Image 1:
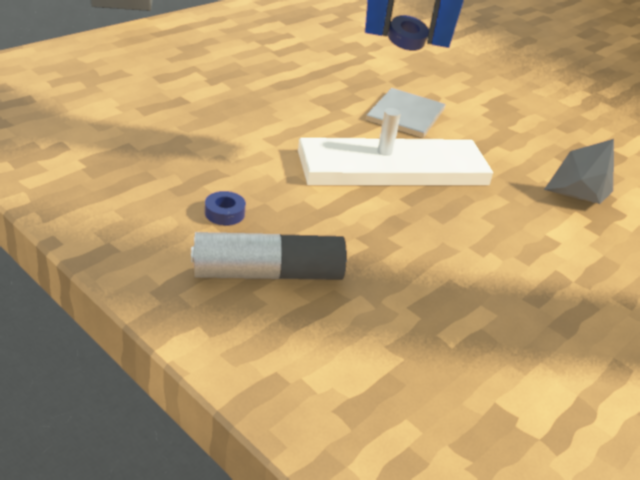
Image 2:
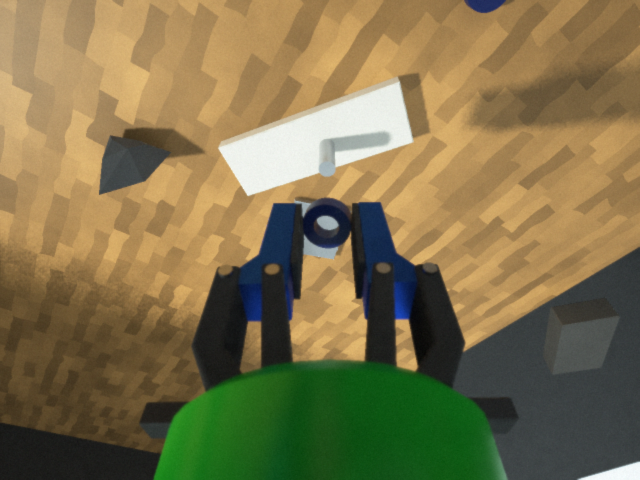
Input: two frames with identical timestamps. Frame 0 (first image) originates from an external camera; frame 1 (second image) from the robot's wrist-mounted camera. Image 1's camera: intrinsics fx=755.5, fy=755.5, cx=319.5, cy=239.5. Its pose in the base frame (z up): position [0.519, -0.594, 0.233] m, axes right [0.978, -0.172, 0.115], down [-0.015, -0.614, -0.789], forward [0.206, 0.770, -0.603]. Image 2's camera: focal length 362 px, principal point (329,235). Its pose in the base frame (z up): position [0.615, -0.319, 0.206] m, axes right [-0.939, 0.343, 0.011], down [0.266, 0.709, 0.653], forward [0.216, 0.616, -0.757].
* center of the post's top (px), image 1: (392,111)
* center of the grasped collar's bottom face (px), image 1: (406,38)
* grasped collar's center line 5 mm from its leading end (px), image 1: (408,31)
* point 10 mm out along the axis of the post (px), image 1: (395,95)
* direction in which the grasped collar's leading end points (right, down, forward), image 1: [-0.22, 0.63, 0.75]
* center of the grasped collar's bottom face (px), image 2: (328,219)
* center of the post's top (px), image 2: (327,169)
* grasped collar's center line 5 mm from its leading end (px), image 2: (327,224)
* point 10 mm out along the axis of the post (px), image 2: (327,179)
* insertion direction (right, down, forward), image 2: [-0.01, -0.65, 0.76]
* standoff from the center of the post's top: 44 mm
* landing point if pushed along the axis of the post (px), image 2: (327,168)
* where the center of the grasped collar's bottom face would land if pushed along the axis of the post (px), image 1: (391,112)

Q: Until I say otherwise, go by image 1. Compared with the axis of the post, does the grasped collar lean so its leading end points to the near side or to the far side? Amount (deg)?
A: 11.3 deg to the far side

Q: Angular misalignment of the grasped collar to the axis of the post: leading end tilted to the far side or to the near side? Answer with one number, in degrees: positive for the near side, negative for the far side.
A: -11.3

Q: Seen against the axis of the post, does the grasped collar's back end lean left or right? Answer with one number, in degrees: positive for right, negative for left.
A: 7.9

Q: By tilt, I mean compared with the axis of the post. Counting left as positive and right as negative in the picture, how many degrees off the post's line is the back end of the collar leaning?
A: -7.9°

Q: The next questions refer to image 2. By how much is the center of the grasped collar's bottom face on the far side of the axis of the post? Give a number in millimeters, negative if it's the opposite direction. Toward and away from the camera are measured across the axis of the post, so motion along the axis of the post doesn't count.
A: 0

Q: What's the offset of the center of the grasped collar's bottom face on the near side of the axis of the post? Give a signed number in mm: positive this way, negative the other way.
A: 0
